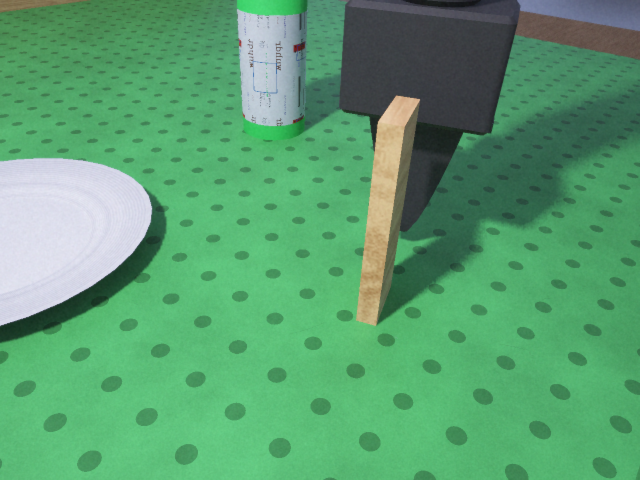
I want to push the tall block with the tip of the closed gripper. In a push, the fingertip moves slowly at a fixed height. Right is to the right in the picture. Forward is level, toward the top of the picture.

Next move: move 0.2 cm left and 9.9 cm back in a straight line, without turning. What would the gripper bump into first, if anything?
The tall block
